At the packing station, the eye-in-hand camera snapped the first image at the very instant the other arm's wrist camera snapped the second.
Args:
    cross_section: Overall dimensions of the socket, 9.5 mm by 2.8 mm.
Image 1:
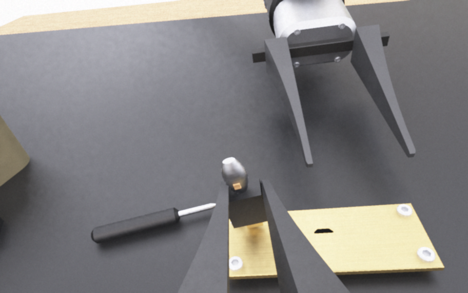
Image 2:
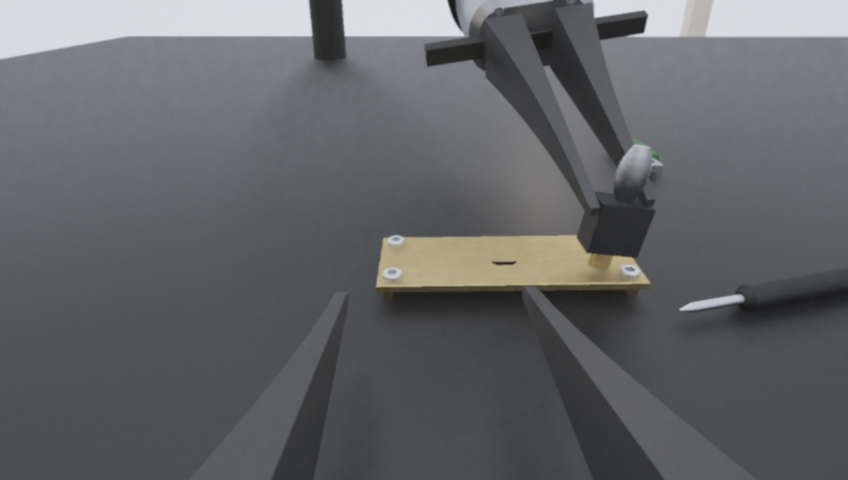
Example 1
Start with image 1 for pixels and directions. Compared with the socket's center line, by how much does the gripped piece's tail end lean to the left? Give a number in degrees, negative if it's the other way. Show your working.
Bottom at (255, 225)
30 mm back along its center line: (238, 185)
If it were straight, that would be at (249, 184)
The difference has a component of 10.3 px to the left
At about 2.18 px/mm, that's 10.3 / 2.18 = 4.7 mm
Its tail end leans asin(4.7 / 30) = 9° that way, so its bottom points to the right
=> 9

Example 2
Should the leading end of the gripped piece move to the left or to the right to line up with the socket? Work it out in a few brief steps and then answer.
Bottom at (255, 225), socket at (323, 230)
Gap along the axis ≈ 0.8 mm
Pushed straight in, it lands at (255, 226)
Its miss has a component of 67.5 px to the left
Scale that way ≈ 2.02 px/mm
Offset = 67.5 / 2.02 = 33.4 mm
=> right

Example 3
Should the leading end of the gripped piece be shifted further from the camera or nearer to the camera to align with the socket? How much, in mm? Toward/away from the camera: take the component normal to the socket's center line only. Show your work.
Image 1: bottom at (255, 225), socket at (323, 230)
Image 2: bottom at (599, 267), socket at (504, 263)
Let g be the gap along the axis, d the offset away from image 1's camera, and s the offset to the right in image 1
s ≈ -33.5 mm
In image 1 it looks -1.6 mm out along the axis: 0.6 g + 0.79 d + 0.13 s = -1.6
In image 2 it looks 1.1 mm out along the axis: 0.86 g - 0.5 d - 0.06 s = 1.1
Solving: g = 0.7 mm, d = 3.0 mm
=> nearer, 3.0 mm
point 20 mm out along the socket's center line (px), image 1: (325, 203)
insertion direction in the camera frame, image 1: [0.13, 0.78, 0.62]
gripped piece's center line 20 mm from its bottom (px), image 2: (616, 217)
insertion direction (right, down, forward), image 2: [0.02, 0.88, 0.47]
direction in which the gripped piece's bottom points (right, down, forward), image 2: [-0.14, 0.87, 0.47]
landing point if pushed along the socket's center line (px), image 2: (598, 269)
